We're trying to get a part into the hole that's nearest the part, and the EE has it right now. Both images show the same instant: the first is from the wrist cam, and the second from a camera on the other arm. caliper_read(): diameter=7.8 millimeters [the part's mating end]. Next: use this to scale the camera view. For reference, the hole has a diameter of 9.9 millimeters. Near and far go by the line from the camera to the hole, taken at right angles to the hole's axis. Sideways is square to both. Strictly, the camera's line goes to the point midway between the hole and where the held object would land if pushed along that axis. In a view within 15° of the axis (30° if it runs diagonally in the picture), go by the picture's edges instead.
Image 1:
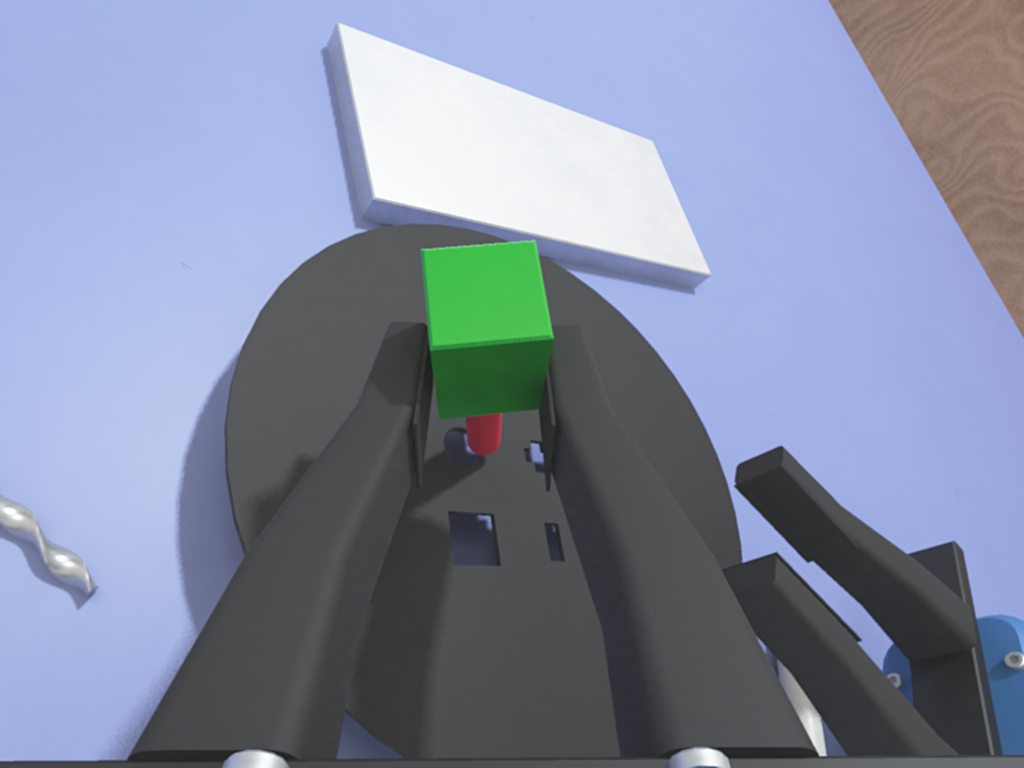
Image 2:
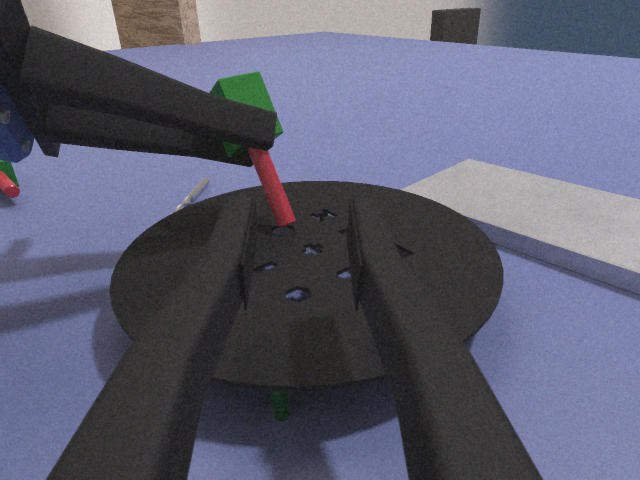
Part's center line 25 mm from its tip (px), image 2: [265, 169]
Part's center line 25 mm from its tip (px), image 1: [484, 395]
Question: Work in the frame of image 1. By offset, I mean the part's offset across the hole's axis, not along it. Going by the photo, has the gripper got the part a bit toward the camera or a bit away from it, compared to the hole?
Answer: A bit away from the camera, 3.4 mm.
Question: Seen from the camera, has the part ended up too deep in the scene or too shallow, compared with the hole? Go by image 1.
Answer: Too deep
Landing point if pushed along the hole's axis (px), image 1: [476, 446]
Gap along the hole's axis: 3.2 mm
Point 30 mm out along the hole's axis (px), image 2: [277, 162]
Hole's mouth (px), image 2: [282, 229]
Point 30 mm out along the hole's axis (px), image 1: [534, 387]
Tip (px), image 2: [287, 225]
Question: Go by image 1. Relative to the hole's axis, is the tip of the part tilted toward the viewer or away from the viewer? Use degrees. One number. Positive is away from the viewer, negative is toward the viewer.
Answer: 26.7
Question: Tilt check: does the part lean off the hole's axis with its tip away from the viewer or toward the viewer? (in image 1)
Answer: Away
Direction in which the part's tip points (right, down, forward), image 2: [0.37, 0.93, 0.06]
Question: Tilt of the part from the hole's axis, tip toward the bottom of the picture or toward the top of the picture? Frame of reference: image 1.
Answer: Down
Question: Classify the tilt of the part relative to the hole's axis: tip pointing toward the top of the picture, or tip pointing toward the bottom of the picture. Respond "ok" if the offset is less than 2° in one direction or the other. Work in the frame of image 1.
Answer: Down
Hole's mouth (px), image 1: [463, 447]
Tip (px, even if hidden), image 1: [483, 440]
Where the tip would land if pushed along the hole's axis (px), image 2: [288, 231]
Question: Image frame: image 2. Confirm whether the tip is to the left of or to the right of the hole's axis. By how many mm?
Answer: 2.5 mm right
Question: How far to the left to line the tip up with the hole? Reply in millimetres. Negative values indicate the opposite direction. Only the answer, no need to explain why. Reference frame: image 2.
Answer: 2.5
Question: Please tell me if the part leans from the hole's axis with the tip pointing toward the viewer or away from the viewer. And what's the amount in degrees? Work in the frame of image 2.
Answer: 26.0° toward
